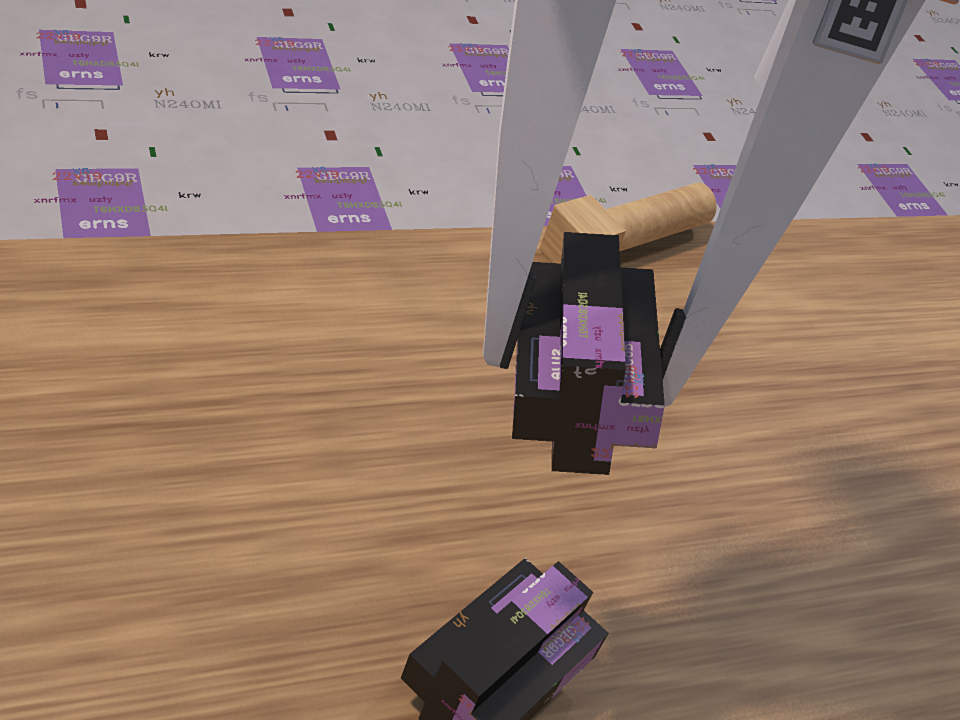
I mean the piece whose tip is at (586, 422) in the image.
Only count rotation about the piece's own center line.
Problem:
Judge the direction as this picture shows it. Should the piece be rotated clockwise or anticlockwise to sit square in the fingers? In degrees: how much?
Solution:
clockwise, 13°
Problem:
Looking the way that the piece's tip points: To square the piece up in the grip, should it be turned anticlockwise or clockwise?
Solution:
anticlockwise
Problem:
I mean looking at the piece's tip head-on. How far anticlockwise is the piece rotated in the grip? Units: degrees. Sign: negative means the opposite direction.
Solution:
13
